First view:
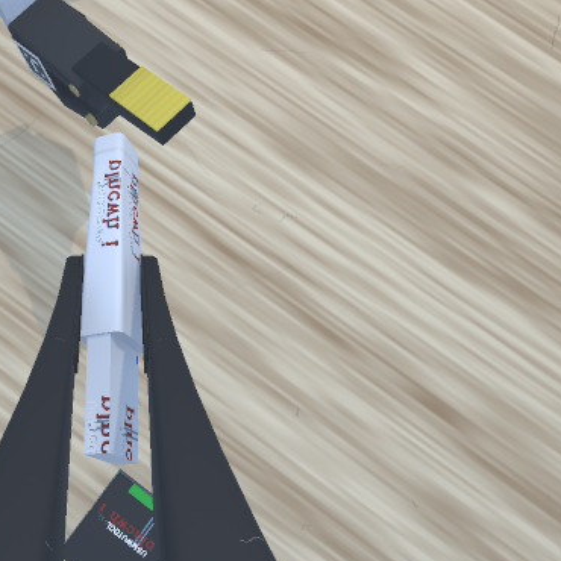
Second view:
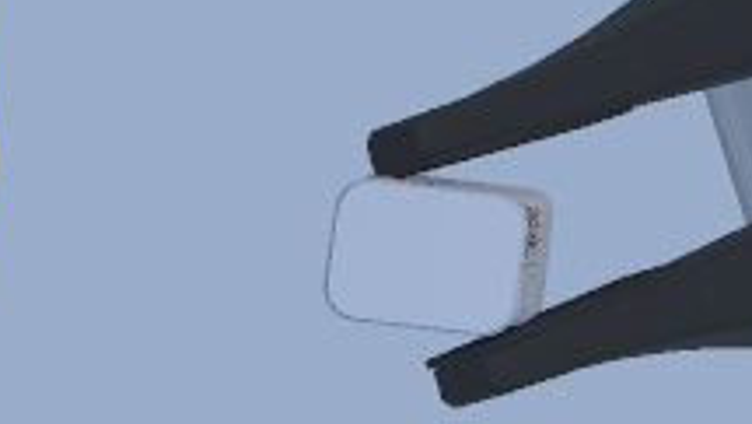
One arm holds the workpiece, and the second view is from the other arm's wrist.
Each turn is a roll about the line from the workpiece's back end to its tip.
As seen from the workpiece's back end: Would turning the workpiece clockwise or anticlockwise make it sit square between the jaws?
clockwise
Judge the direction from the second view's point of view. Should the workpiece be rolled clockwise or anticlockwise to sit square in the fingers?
anticlockwise
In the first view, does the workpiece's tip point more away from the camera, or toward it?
away
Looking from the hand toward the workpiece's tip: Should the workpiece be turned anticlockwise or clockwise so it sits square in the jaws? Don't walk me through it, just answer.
clockwise
